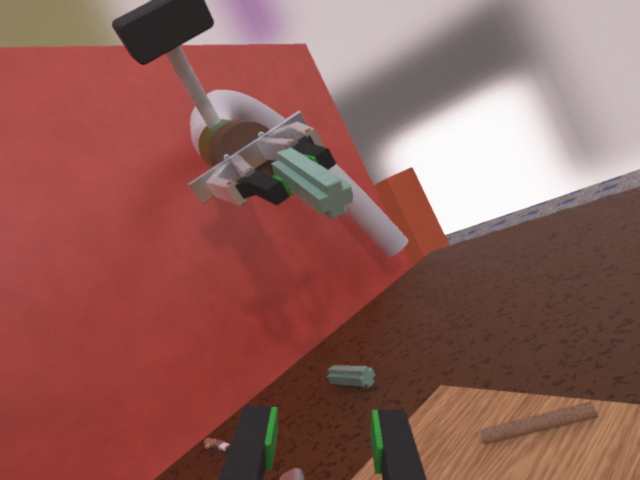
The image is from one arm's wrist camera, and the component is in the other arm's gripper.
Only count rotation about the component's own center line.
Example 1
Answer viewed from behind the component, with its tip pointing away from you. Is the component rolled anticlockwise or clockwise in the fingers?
anticlockwise
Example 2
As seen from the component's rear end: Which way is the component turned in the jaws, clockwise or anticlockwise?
anticlockwise
